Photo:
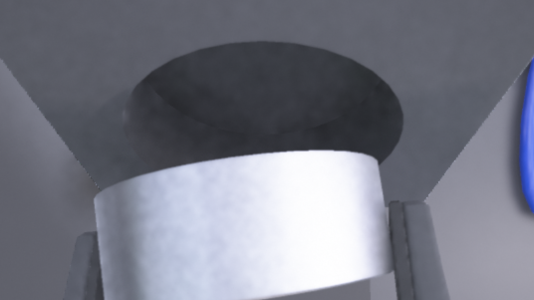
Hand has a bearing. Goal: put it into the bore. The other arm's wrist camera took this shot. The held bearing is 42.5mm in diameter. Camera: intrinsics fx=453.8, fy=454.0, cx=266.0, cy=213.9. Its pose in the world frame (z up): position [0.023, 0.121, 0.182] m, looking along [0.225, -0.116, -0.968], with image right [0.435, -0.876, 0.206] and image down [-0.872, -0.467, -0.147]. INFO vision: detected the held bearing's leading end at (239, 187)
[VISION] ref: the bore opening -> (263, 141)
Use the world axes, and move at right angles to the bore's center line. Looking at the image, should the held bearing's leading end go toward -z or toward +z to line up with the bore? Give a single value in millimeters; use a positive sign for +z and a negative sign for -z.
+2

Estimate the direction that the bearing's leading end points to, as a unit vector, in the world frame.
[0.82, 0.57, 0.03]

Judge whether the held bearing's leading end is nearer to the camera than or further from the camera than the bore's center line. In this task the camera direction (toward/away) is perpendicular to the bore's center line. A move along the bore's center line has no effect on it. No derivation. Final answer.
further

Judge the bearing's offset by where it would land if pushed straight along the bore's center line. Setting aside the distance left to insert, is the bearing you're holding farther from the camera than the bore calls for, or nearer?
Farther

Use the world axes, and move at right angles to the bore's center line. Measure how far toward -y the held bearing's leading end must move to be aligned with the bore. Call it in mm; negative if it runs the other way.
+3

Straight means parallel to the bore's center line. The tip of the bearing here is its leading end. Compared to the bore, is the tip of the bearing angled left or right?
Left.

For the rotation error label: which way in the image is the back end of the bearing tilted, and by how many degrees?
Right, 8.8°

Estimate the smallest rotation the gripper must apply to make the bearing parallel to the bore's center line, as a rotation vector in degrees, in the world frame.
[-9, 13, -11]

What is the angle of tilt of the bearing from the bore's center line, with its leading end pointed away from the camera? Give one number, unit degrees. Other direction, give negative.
-17.6

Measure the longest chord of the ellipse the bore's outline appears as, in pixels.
279 px

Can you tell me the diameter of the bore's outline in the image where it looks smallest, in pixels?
157 px

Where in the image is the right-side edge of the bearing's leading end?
(371, 169)

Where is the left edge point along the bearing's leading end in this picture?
(102, 206)

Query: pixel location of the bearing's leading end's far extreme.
(236, 205)

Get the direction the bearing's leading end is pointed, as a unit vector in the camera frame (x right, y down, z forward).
[-0.14, -0.99, 0.09]

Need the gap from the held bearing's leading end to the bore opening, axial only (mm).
8 mm

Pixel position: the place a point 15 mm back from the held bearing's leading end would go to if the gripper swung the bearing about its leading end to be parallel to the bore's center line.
(236, 282)

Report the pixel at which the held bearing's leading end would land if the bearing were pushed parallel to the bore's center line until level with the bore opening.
(240, 145)
